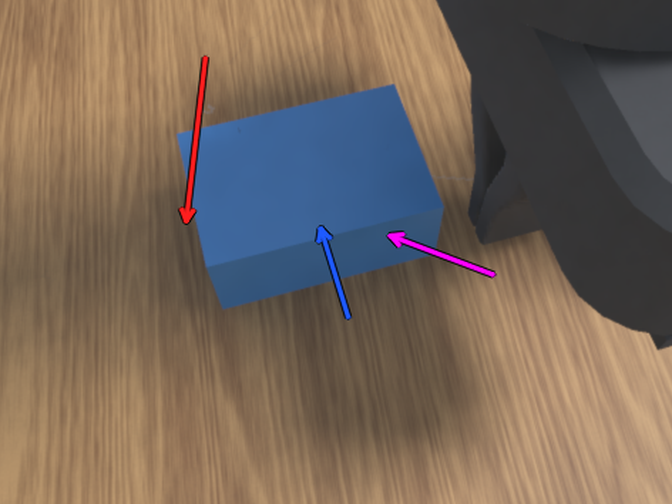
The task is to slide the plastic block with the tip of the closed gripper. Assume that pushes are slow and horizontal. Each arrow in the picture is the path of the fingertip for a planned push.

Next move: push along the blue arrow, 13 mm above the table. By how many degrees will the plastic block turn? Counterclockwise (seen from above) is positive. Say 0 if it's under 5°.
0
